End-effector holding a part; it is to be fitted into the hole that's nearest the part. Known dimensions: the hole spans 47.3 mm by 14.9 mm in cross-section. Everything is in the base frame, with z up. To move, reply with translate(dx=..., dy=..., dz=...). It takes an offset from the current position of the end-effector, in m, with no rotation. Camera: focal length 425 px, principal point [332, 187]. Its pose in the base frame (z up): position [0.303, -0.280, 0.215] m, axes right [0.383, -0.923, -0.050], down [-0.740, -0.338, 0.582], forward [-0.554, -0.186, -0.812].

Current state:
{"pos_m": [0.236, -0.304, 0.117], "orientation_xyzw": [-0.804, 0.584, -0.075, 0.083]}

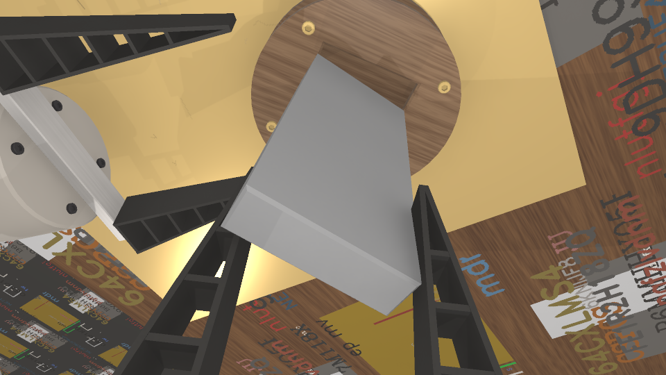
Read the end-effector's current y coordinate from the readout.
-0.304

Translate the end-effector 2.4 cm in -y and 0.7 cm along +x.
translate(dx=0.007, dy=-0.024, dz=0.000)

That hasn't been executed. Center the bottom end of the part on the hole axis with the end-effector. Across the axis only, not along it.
translate(dx=0.005, dy=-0.004, dz=0.000)

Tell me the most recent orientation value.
[-0.804, 0.584, -0.075, 0.083]
